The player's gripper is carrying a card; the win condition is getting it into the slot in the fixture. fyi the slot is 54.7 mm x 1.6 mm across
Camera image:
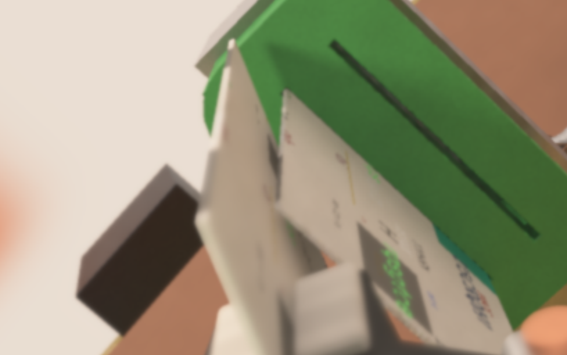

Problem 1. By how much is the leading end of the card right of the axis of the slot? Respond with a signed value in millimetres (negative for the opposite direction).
-27.6
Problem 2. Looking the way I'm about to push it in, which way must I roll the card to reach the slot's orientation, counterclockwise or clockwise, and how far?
Counterclockwise, 25°.
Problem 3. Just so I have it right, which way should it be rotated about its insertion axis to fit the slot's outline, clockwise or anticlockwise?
Anticlockwise
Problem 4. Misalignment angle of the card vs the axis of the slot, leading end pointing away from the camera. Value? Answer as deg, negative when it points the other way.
3
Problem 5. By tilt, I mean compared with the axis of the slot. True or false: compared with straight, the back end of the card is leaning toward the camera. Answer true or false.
true
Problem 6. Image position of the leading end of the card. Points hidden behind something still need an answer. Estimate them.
[289, 179]
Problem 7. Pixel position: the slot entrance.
[437, 142]
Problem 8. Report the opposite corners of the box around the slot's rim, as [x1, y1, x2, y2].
[331, 42, 537, 238]
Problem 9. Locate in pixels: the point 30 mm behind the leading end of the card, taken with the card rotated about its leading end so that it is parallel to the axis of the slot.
[286, 258]
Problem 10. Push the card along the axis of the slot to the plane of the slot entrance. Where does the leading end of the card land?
[289, 162]
